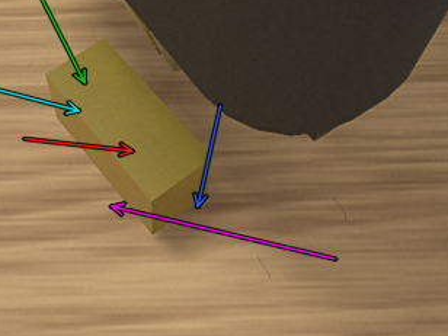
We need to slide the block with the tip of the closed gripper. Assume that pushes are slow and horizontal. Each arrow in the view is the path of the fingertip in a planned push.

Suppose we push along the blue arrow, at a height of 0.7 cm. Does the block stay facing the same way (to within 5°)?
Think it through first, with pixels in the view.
The push goes from [220, 105] to [197, 206].
In the view, it goes mostly down.
The center of mass is at [127, 135]. Projected to the push's height, it's at [128, 144].
The push's line passes right of the center of mass.
Pushing down, right of the center of mass, turns it clockwise.
Answer: No.
